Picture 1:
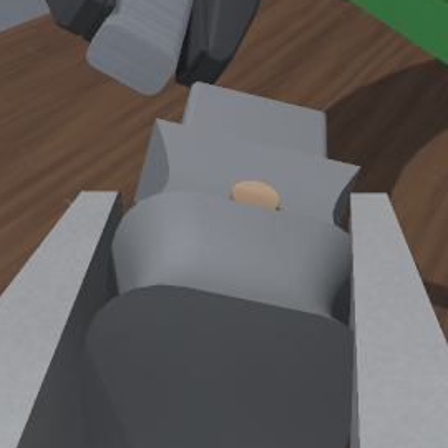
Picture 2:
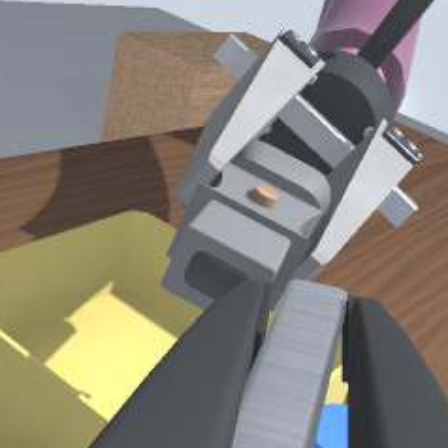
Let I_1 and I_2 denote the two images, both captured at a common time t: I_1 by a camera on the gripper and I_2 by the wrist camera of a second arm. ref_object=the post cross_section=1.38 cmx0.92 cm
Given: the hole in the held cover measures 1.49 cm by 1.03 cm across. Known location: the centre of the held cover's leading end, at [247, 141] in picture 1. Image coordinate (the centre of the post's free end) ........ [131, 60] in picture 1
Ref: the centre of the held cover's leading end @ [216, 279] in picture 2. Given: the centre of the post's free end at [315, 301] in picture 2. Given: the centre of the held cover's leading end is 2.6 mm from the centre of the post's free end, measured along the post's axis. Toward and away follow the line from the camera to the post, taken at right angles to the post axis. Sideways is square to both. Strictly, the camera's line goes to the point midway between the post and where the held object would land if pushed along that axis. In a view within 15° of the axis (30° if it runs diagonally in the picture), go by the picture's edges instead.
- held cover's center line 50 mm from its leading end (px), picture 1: [223, 365]
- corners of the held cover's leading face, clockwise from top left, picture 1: [193, 79], [328, 112], [298, 199], [167, 169]
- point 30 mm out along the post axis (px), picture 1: [95, 165]
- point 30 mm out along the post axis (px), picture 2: [333, 246]
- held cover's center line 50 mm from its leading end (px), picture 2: [265, 203]
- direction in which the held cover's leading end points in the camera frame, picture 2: [-0.19, 0.33, -0.92]
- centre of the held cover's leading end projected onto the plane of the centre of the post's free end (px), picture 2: [213, 284]
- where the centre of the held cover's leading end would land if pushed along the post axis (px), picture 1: [248, 132]
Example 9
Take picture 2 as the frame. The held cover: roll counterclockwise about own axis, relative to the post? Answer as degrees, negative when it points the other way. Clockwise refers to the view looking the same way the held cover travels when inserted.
17.7
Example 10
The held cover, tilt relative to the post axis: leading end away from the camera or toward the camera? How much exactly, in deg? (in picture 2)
0.0 degrees
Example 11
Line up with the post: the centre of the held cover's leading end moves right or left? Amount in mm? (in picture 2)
right, 22.4 mm
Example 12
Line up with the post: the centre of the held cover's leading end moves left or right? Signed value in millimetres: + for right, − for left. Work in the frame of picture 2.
22.4
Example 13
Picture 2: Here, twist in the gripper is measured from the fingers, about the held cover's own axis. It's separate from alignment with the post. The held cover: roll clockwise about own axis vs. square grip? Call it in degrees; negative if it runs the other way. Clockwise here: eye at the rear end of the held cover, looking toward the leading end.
15.8
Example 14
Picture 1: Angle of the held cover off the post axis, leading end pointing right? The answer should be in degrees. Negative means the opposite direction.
0.0
